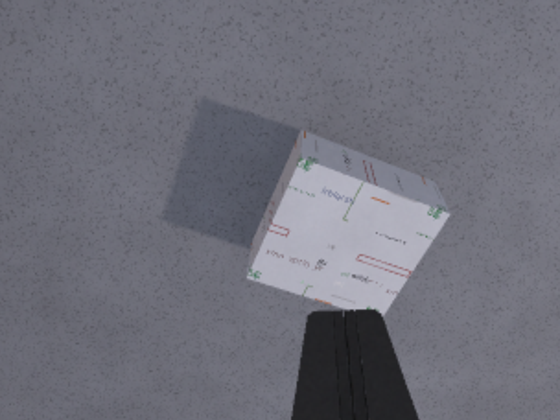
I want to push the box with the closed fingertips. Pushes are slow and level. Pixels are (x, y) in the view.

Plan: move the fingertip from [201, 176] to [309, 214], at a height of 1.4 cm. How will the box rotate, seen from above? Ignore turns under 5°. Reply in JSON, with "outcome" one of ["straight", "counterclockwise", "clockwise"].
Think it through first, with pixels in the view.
In the view, it goes mostly right.
The center of mass is at [342, 229].
The push's line passes through the center of mass.
Pushing right, through the center of mass, slides it with almost no turn.
Answer: {"outcome": "straight"}
